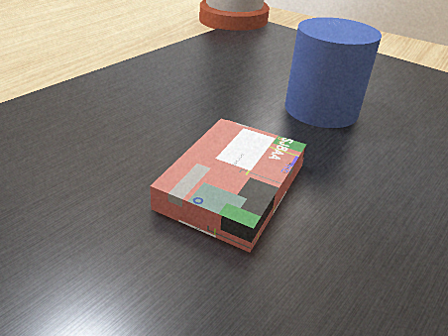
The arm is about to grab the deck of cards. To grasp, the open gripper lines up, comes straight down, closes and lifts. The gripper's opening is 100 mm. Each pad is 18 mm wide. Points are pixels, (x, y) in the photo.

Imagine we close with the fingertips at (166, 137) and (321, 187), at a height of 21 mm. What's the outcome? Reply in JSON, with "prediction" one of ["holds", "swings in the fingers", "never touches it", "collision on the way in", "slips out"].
{"prediction": "never touches it"}
